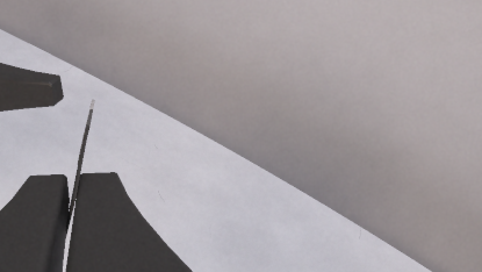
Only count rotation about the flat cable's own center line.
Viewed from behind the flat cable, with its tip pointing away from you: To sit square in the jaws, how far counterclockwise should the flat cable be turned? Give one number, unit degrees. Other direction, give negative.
+16
